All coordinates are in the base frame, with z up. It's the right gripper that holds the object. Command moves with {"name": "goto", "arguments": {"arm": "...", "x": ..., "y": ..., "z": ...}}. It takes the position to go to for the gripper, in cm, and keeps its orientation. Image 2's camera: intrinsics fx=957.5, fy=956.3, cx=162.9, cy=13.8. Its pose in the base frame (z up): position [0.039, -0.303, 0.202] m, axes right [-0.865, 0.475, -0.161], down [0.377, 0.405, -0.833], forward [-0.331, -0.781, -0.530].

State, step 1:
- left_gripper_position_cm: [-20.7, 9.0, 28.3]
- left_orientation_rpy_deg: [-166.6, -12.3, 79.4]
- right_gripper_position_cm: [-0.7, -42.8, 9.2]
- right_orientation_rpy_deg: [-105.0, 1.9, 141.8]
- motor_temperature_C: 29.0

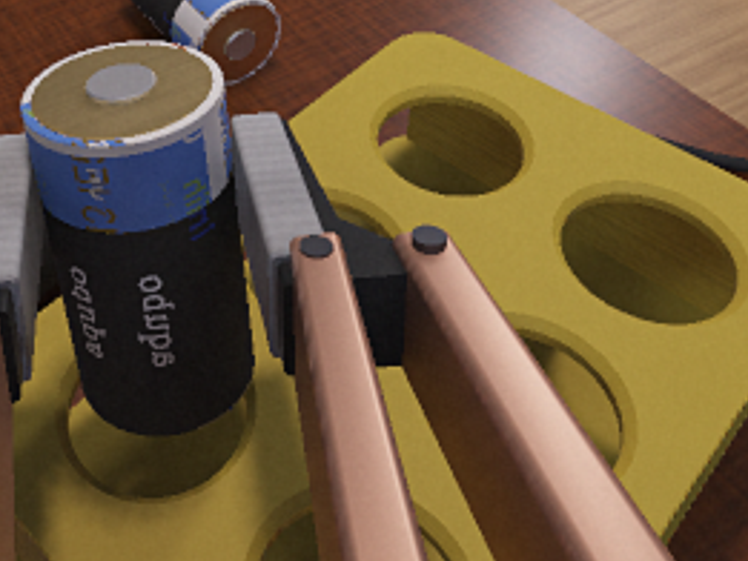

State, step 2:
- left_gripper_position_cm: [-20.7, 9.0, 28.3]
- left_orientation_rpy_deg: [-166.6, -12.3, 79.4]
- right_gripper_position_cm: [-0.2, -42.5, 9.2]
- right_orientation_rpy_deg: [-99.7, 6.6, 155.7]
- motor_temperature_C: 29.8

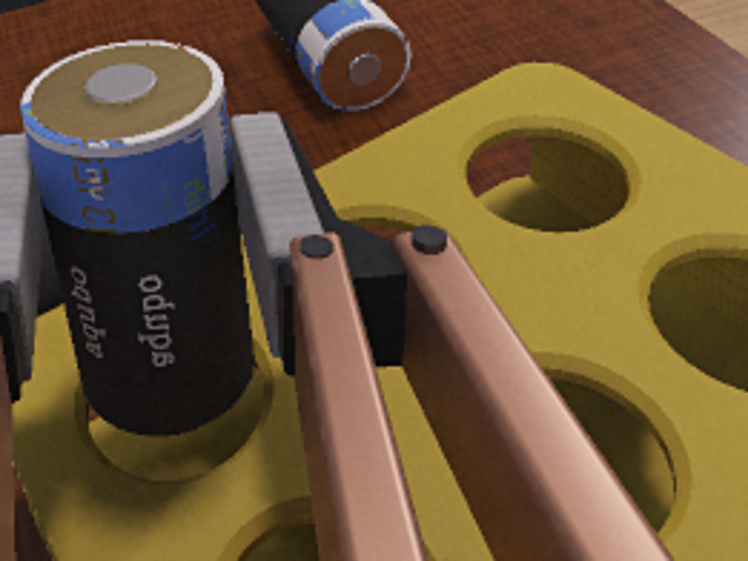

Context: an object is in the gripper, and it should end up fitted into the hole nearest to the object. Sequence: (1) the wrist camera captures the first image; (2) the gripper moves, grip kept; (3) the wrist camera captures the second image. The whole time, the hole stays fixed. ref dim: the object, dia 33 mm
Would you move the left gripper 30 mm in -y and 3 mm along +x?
{"name": "goto", "arguments": {"arm": "left", "x": -20.4, "y": 6.0, "z": 28.3}}
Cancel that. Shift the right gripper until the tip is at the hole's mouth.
{"name": "goto", "arguments": {"arm": "right", "x": -0.2, "y": -42.4, "z": 8.6}}
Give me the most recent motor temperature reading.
29.8 C
